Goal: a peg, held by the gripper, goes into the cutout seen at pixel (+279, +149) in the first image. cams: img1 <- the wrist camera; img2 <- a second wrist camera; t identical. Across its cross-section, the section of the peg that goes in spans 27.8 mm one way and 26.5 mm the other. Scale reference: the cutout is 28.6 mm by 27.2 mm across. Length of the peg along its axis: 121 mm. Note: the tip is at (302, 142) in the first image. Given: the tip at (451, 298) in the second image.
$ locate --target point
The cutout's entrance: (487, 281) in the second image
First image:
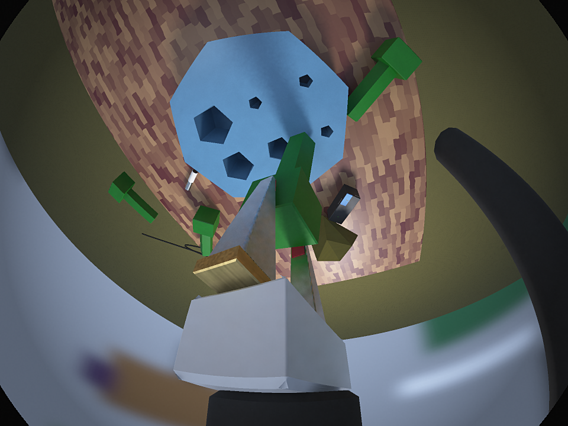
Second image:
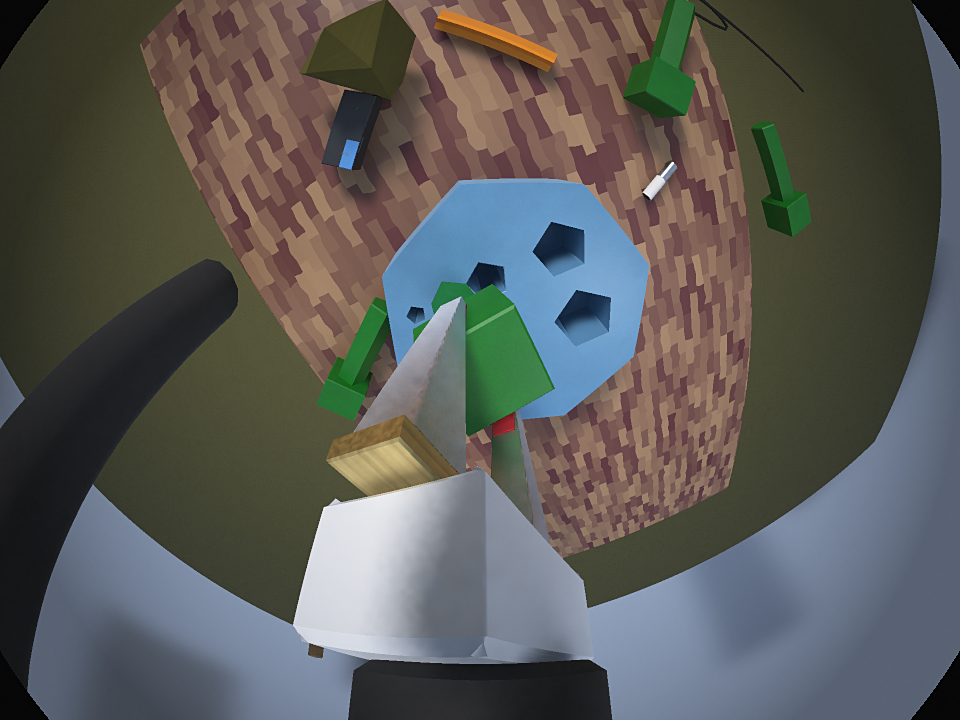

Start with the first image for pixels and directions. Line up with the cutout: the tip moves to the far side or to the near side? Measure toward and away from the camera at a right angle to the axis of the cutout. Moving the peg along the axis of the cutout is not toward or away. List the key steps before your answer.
The first image: tip at (302, 142), cutout at (279, 149)
The second image: tip at (451, 298), cutout at (487, 281)
Let g be the gap along the axis, d the offset away from the first image's camera, and s the offset to the right in the first image
s ≈ 24.1 mm
In the first image it looks -12.8 mm out along the axis: 0.4 g + 0.91 d - 0.12 s = -12.8
In the second image it looks 4.7 mm out along the axis: 0.34 g - 0.88 d - 0.34 s = 4.7
Solving: g = 4.6 mm, d = -12.9 mm
Answer: far side
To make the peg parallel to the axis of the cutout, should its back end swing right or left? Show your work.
Tip at (302, 142)
50 mm back along its center line: (295, 168)
If it were straight, that would be at (302, 163)
The difference has a component of 6.2 px left
At about 1.13 px/mm, that's 6.2 / 1.13 = 5.5 mm
Its back end leans asin(5.5 / 50) = 6° that way, so its tip points right
Answer: right
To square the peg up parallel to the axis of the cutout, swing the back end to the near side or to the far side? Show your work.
If it were straight, the peg would be seen about 21° from end-on
It's seen about 29° from end-on
Its back end leans 29 - 21 = 8° to the far side, so its tip points to the near side
Answer: near side
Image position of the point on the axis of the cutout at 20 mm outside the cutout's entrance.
(277, 156)
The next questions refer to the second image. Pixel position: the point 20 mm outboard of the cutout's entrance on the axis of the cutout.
(490, 291)
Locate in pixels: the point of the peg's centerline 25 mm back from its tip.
(456, 308)
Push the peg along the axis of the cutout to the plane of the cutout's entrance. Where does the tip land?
(451, 296)
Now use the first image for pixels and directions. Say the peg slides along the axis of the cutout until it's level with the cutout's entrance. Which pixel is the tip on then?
(302, 141)
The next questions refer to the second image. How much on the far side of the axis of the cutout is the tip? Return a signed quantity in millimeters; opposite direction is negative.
7.6
